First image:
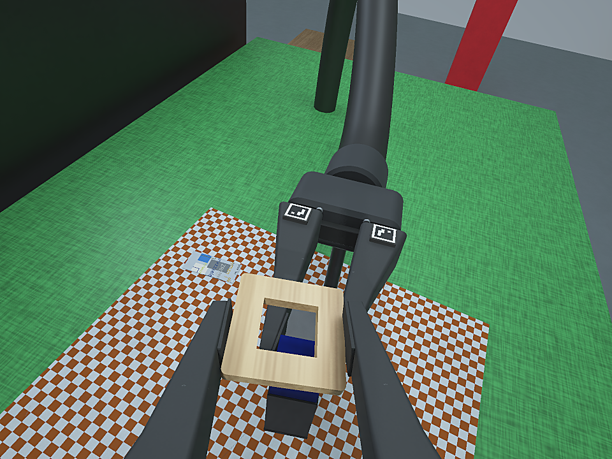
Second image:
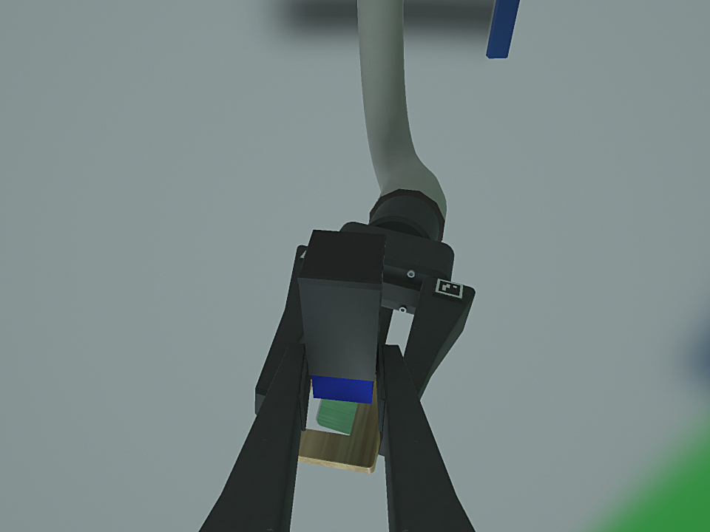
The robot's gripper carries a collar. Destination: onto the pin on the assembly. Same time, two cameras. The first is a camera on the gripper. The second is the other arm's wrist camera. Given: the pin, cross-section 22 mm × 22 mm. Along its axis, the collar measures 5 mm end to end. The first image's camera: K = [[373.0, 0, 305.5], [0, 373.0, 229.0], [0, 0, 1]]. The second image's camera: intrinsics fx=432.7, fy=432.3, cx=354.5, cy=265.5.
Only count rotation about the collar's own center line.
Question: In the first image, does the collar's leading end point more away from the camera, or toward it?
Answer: Away

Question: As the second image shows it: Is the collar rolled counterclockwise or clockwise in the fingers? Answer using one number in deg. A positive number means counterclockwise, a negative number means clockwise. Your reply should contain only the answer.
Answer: +4

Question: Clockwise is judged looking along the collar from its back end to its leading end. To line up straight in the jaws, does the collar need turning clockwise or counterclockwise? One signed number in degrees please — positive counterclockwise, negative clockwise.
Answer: +4
